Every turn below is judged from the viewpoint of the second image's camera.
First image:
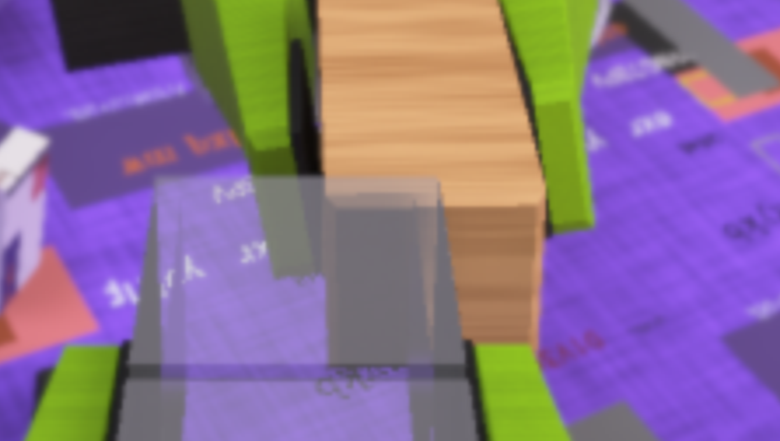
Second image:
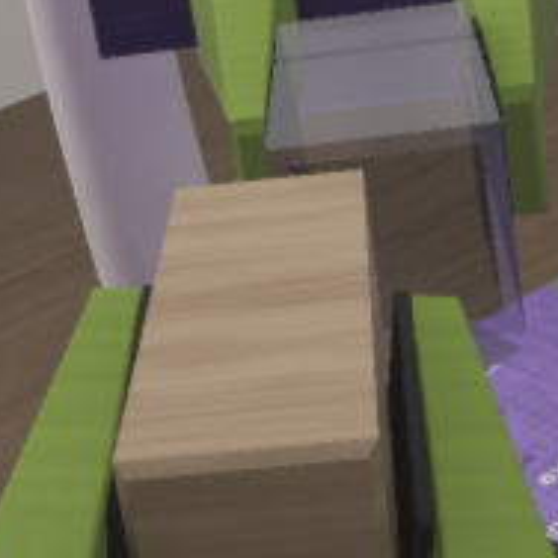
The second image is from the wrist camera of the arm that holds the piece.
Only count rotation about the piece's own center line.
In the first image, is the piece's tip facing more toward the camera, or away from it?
toward
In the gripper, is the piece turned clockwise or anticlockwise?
anticlockwise
